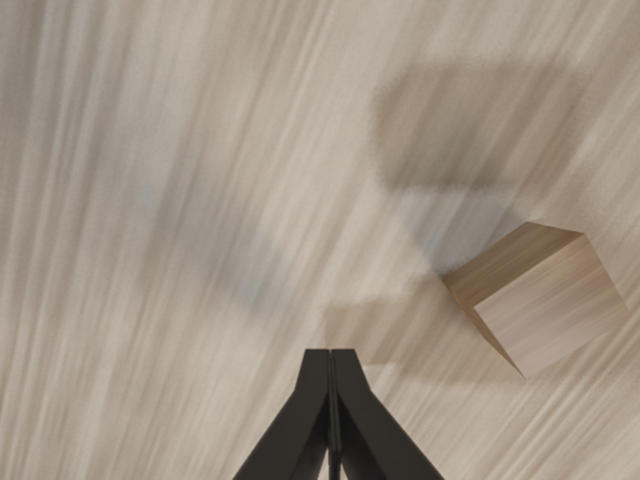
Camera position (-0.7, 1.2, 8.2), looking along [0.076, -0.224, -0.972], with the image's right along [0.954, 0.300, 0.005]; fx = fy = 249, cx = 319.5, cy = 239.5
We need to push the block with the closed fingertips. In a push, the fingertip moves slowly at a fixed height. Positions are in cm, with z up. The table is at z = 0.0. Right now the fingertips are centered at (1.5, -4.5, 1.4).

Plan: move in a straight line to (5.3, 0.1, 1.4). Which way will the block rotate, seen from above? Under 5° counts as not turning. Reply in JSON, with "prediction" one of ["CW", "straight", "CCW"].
{"prediction": "CW"}

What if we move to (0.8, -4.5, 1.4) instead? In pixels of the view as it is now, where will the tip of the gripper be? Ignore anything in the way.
(308, 369)

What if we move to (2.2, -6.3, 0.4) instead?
(332, 398)
